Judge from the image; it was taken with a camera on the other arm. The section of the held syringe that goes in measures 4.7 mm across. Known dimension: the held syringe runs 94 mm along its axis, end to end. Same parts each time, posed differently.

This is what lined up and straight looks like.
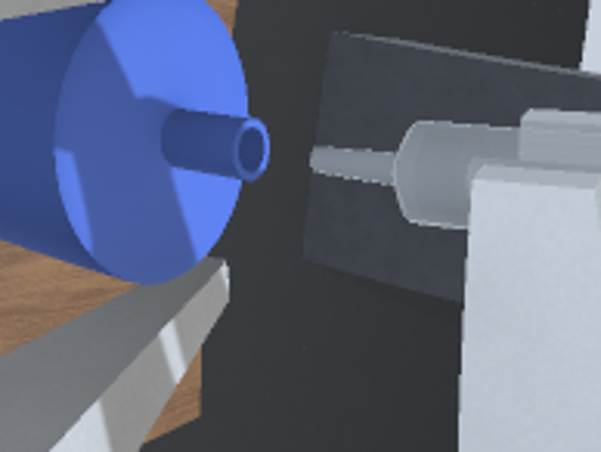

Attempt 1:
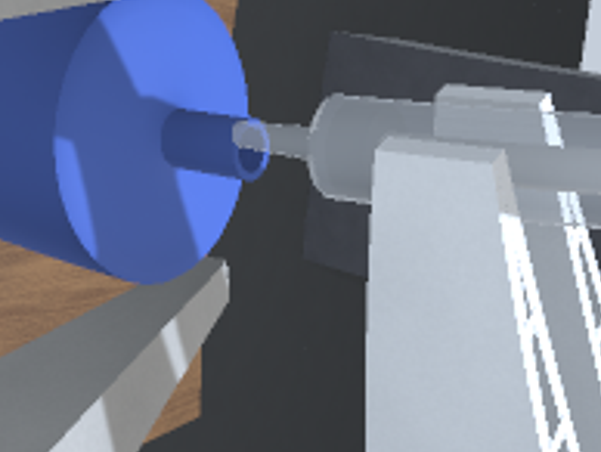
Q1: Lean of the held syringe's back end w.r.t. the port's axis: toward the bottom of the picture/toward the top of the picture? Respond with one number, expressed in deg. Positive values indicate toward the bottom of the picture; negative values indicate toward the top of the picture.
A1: 0

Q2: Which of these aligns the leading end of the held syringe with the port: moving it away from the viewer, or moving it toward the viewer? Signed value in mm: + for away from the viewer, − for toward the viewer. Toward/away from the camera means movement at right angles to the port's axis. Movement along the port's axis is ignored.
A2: 5

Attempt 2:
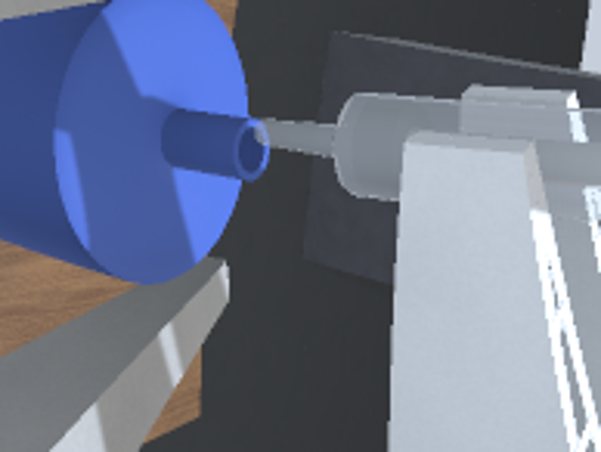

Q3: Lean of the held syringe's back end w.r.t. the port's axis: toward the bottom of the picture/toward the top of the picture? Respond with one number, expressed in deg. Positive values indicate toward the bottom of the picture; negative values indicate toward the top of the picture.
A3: 0

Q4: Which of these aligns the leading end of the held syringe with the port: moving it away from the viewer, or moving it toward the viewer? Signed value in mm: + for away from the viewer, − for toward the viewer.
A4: 4
